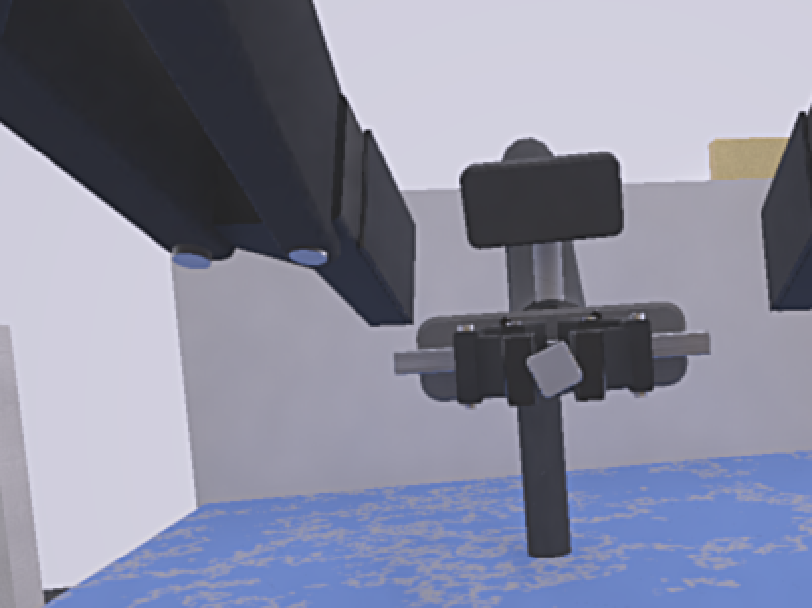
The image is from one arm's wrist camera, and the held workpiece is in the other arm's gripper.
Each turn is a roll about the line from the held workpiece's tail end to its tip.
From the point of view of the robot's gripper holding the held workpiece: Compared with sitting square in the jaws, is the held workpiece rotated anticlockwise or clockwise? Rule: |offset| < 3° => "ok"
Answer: clockwise
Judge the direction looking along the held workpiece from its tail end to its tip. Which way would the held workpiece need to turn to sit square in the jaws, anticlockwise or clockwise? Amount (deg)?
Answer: anticlockwise, 23°
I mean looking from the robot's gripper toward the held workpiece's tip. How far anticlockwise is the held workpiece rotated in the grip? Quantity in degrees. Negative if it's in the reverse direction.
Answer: -23
